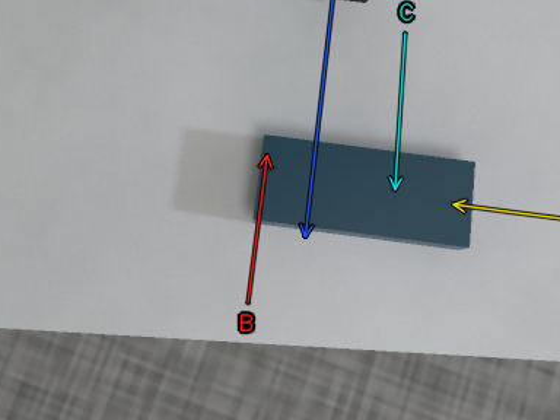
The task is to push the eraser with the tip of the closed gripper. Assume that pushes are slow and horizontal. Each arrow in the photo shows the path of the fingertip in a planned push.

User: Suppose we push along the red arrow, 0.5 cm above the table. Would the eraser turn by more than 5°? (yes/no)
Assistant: yes

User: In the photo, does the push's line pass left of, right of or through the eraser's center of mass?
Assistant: Left of it

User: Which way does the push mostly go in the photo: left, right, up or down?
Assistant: up
